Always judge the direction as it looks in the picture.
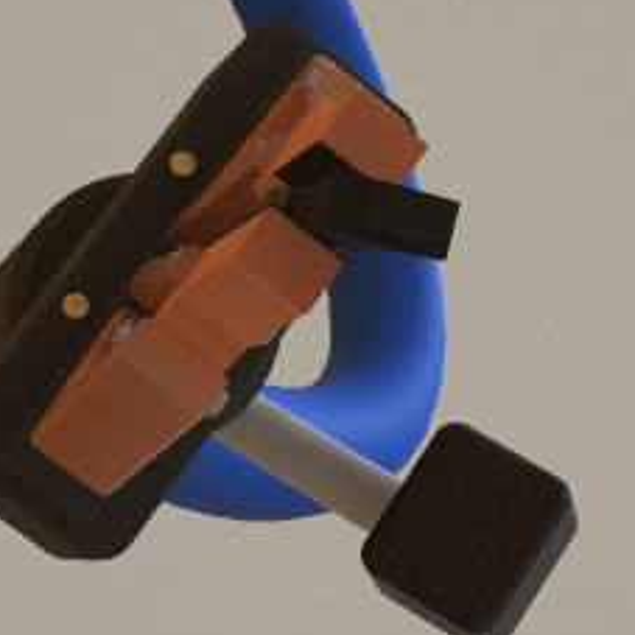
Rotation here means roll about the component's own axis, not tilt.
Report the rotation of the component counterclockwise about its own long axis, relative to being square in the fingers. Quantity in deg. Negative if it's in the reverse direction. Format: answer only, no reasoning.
24
